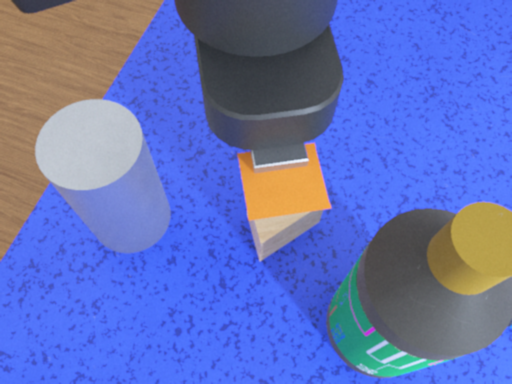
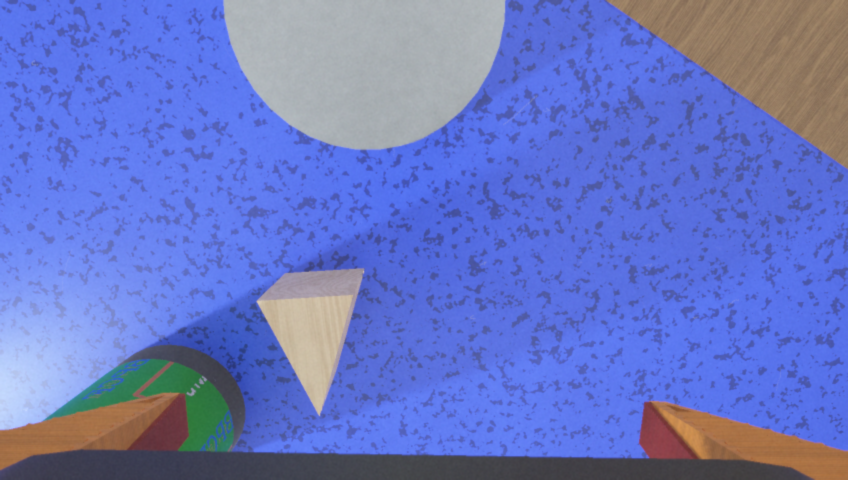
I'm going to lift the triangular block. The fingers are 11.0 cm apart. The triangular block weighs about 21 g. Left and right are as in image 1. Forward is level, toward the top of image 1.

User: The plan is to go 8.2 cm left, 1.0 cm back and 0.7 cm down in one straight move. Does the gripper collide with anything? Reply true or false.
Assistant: false
